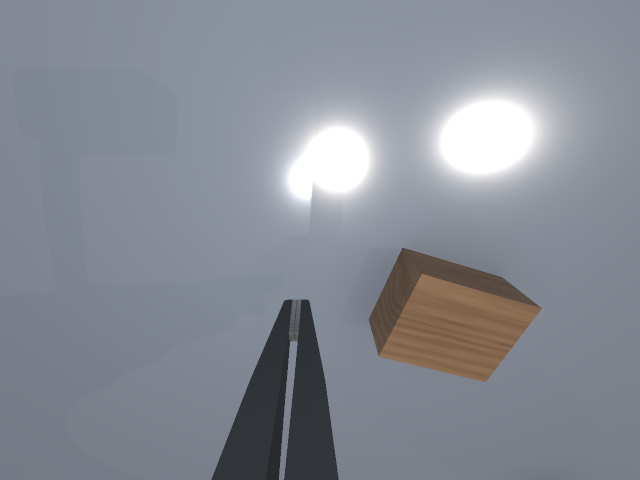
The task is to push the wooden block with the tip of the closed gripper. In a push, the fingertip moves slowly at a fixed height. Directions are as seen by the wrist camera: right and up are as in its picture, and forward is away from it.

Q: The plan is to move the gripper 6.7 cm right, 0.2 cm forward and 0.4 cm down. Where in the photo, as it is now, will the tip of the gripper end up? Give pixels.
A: (429, 309)

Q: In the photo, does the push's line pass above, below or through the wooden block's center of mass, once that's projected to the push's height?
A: Above it

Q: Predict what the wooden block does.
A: It slides, and turns clockwise by about 10° (seen from above).

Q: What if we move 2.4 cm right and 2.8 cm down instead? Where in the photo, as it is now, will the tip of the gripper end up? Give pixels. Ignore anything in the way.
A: (344, 358)
